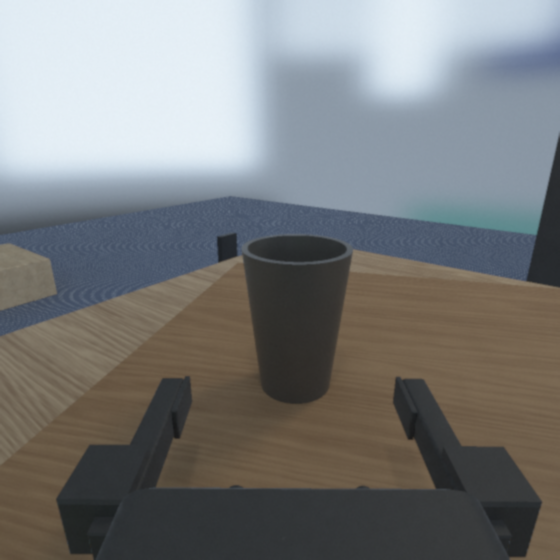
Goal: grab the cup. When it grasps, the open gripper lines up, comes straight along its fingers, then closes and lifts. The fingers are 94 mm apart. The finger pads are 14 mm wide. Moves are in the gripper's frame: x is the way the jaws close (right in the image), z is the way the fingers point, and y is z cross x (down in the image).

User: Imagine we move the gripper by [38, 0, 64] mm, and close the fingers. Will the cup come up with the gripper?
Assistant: No.

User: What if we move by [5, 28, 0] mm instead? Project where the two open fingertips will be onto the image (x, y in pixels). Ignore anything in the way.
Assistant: [206, 437] and [398, 437]

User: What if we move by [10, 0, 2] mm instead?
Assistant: [214, 385] and [414, 386]

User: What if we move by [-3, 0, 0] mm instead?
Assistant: [184, 388] and [387, 389]

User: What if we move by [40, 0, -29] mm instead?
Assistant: [277, 432] and [515, 433]
